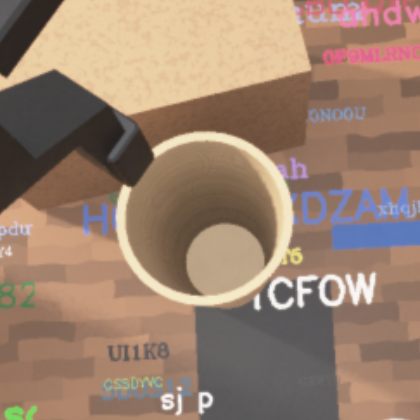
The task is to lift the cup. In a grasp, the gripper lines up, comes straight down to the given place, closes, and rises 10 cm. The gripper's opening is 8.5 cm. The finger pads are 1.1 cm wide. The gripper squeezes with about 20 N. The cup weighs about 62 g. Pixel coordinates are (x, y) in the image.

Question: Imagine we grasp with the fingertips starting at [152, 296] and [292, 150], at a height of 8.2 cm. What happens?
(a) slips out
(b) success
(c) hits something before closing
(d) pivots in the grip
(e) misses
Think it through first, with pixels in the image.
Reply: Way in: clear.
The fingers overlap it by 1.8 cm from their tips.
Width at the pads: 6.7 cm
Once gripped, the pads press on it about 5° from head-on.
Weight: about 62 g
Center of mass: [217, 244], 0.3 cm horizontally from the middle of where it's gripped
The pads can hold that.
Answer: b
